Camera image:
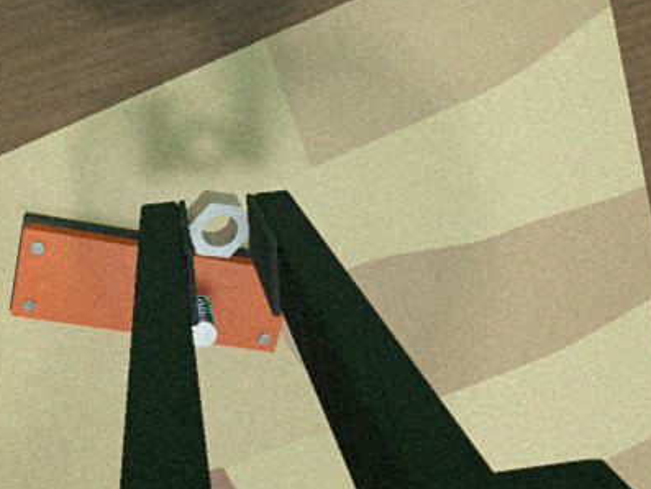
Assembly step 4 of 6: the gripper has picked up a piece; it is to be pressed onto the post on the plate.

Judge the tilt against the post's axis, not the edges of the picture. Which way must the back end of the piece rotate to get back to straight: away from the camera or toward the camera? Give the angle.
Toward the camera, 6.6°
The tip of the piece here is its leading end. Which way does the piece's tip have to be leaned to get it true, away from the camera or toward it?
Away
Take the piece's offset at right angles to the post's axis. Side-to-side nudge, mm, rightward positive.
-10 mm
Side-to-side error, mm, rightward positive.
10 mm
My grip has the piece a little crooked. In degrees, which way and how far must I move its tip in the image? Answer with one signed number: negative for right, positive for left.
-5.2°
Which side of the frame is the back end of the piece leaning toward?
Right
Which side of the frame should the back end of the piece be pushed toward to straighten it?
Left
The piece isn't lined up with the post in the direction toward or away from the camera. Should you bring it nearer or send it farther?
Farther
